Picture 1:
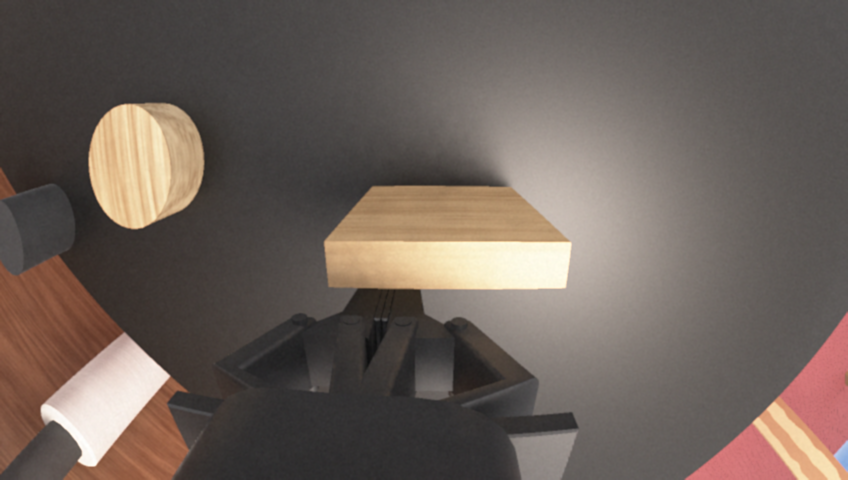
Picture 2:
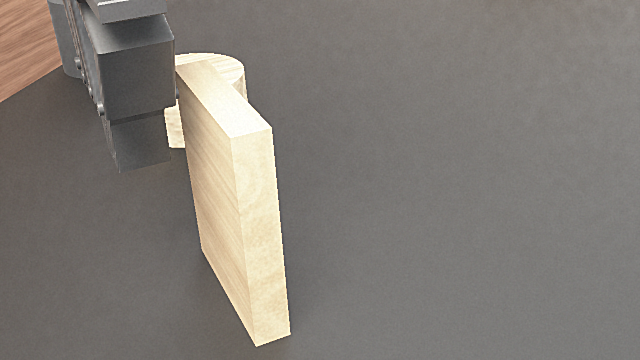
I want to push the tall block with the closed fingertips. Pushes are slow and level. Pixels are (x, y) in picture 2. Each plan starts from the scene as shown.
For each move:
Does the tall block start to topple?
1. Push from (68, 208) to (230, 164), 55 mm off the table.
Yes.
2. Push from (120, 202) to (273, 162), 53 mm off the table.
Yes.
